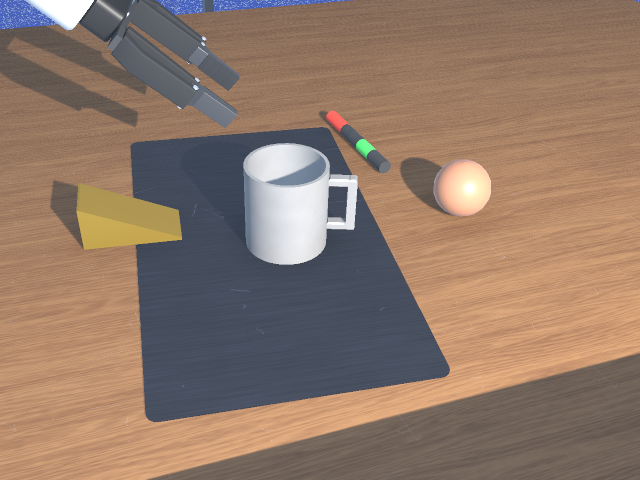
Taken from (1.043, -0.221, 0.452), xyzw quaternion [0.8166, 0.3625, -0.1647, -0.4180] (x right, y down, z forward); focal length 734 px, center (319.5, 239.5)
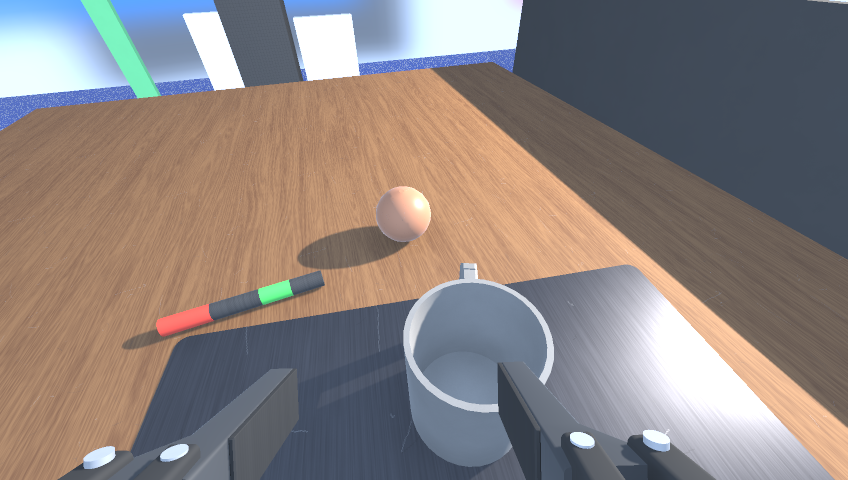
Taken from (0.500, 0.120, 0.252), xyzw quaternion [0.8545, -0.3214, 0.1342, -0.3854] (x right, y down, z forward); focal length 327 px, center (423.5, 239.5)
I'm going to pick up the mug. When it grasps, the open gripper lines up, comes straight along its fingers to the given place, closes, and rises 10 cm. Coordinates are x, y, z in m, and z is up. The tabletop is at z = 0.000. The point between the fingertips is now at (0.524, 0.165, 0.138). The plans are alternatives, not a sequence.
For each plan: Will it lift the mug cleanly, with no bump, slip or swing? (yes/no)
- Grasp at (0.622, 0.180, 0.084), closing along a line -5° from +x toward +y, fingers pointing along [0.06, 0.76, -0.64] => yes
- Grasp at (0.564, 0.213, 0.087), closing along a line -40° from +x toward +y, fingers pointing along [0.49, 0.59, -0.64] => yes
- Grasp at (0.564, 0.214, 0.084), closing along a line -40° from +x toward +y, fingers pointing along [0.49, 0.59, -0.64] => yes
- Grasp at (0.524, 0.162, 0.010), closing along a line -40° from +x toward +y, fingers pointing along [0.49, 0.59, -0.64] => no
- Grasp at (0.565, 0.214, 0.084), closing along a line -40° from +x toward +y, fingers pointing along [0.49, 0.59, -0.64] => yes
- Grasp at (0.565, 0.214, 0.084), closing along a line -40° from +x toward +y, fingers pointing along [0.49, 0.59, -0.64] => yes
